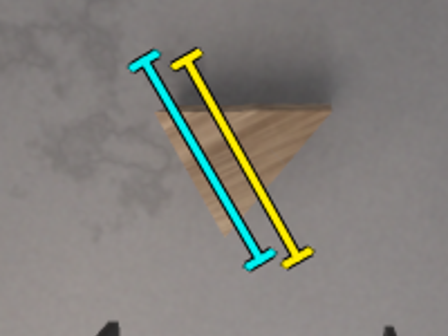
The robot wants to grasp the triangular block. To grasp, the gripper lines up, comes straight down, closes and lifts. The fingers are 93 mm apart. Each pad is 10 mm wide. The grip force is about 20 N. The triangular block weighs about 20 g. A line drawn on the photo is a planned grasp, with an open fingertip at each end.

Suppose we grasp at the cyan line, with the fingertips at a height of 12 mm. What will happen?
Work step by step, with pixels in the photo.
Open fingertips: [144, 60] and [260, 259]
Way in: clear.
The fingers overlap it by 8 mm from their tips.
Width at the pads: 55 mm
Once gripped, the pads press on it about 10° from head-on.
Weight: about 20 g
Center of mass: [240, 149], 17 mm horizontally from the middle of where it's gripped
The pads can hold that.
Answer: It's held firmly, and lifts cleanly.
